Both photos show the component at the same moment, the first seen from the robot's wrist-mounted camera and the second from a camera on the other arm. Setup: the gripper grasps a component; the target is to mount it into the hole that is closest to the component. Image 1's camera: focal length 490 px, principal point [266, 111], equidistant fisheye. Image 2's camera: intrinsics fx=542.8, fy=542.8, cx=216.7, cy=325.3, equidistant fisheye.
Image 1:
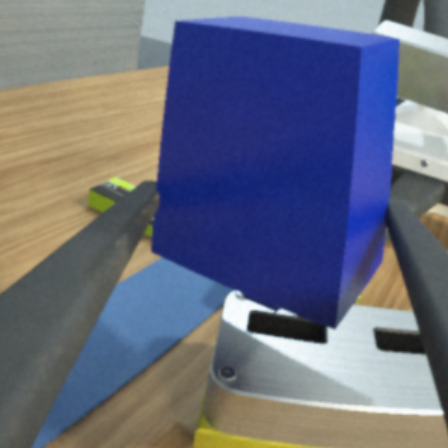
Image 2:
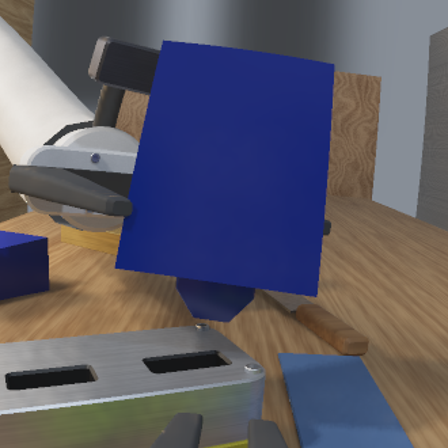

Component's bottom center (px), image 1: [264, 301]
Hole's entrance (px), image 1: [287, 326]
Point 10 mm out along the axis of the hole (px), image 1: [293, 303]
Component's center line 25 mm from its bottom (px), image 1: [271, 232]
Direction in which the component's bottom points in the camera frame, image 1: [-0.08, 0.96, 0.27]
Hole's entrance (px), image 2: [187, 361]
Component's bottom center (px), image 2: [211, 318]
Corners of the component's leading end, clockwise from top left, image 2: [194, 313], [229, 318], [228, 322], [193, 317]
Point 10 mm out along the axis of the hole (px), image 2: [188, 331]
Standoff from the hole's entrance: 12.0 mm
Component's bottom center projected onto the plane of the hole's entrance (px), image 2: [209, 353]
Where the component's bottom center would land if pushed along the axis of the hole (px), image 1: [257, 330]
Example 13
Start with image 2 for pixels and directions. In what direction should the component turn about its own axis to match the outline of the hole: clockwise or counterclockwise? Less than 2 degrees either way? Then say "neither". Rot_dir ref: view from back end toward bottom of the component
Counterclockwise
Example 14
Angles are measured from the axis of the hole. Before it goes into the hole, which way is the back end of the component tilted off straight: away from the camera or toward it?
The back end is tilted 2° away from the camera.
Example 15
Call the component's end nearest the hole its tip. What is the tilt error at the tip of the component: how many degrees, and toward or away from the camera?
2° toward the camera
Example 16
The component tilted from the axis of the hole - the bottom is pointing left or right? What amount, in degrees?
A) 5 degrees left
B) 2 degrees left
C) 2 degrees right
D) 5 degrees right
A
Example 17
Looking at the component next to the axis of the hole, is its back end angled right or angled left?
Right
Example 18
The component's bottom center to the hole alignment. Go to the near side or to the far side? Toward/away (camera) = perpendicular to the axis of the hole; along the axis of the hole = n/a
Near side
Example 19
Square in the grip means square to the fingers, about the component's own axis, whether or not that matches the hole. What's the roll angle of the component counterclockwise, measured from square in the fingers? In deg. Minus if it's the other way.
-27
